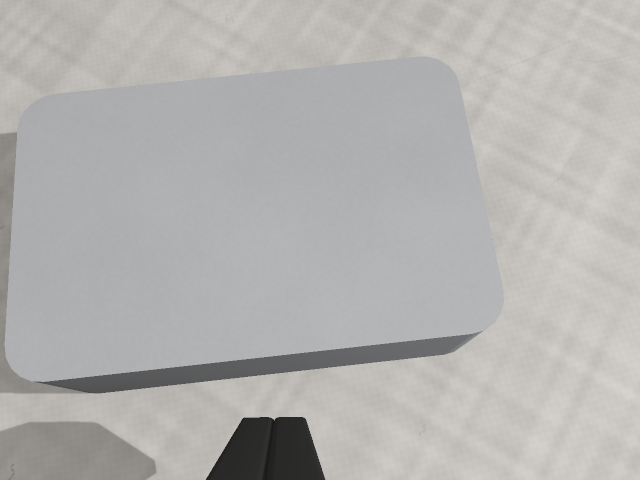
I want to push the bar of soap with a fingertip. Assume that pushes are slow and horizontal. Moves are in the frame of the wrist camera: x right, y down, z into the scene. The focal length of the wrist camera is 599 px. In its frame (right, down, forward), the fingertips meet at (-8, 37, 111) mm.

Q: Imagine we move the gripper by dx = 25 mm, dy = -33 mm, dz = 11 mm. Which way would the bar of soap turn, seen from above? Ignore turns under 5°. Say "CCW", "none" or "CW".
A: CCW

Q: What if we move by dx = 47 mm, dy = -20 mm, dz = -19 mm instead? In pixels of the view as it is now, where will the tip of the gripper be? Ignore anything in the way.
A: (574, 350)
